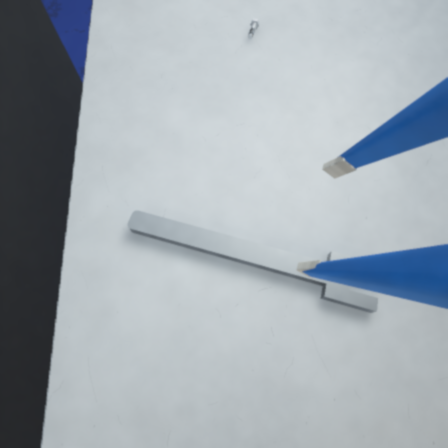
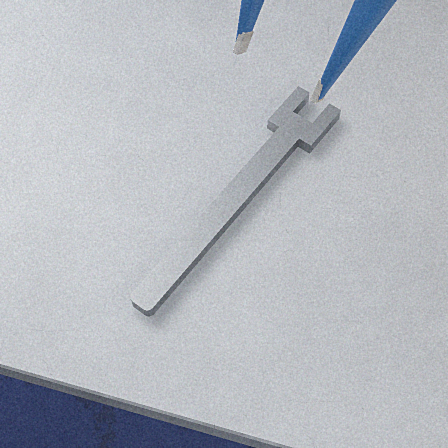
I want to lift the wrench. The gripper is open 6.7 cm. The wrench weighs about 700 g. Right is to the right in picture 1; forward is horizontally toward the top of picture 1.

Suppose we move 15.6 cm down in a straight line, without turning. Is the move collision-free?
No.
